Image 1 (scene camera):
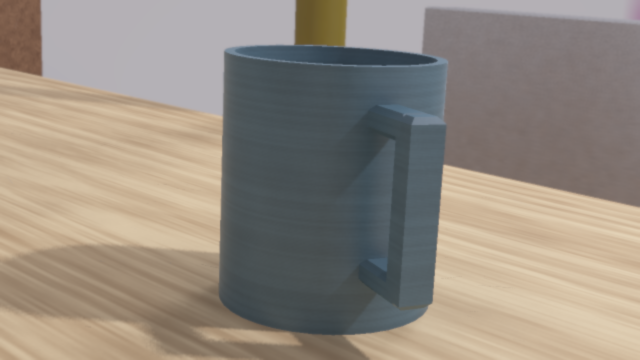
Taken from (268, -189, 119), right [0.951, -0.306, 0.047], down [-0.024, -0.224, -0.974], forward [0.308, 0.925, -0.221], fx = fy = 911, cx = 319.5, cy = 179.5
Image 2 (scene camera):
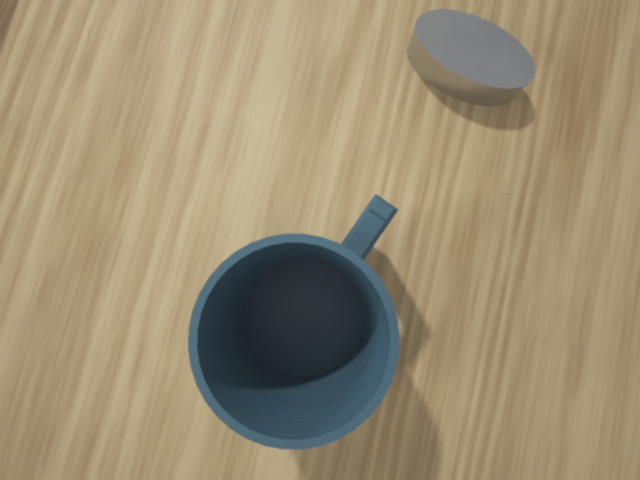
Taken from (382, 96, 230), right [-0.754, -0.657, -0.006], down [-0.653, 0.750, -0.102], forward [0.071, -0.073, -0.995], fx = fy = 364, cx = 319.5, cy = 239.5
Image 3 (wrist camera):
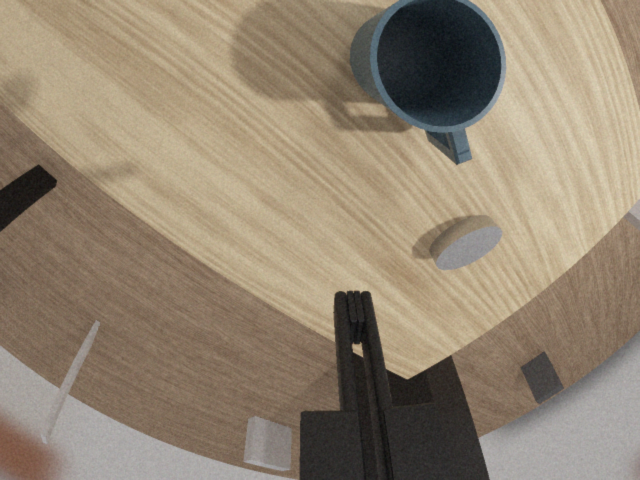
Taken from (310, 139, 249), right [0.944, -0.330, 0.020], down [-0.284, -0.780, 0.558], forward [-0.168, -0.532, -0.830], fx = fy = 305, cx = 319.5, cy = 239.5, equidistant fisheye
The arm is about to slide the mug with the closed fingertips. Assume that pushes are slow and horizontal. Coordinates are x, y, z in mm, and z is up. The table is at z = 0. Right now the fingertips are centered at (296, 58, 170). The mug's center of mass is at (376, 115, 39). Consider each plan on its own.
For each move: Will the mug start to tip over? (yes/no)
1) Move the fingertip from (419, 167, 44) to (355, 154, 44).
no
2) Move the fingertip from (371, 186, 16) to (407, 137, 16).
no
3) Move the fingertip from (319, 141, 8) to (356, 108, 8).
no
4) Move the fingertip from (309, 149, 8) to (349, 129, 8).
no
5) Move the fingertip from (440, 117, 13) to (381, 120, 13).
no
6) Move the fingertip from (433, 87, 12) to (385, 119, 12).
no
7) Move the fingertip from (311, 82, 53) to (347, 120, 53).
no
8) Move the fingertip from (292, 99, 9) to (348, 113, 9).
no
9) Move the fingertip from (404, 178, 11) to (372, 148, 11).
no
